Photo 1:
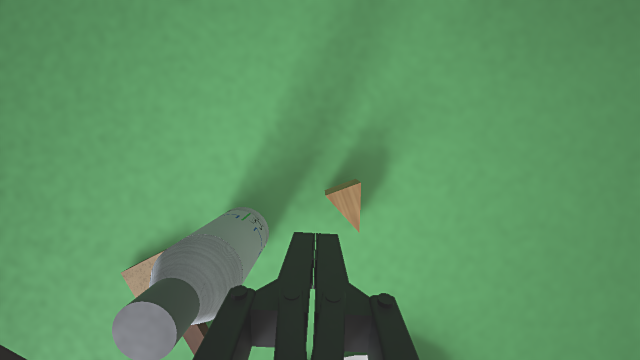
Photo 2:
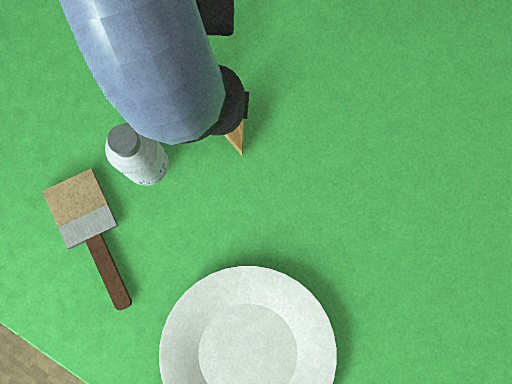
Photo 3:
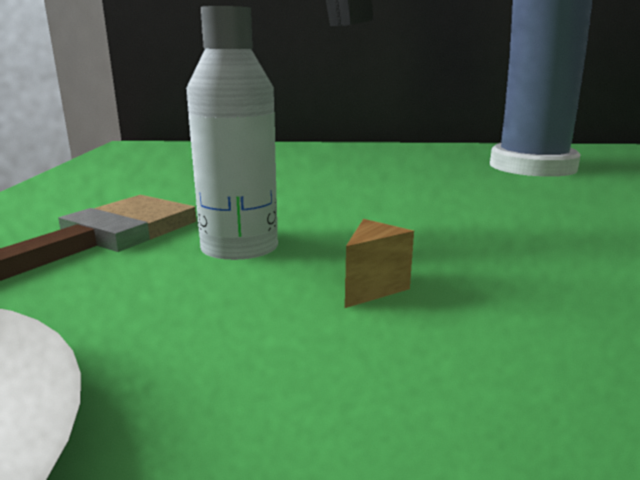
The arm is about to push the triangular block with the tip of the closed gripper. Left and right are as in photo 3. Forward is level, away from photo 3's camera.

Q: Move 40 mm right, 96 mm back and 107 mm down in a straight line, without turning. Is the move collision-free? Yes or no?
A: Yes
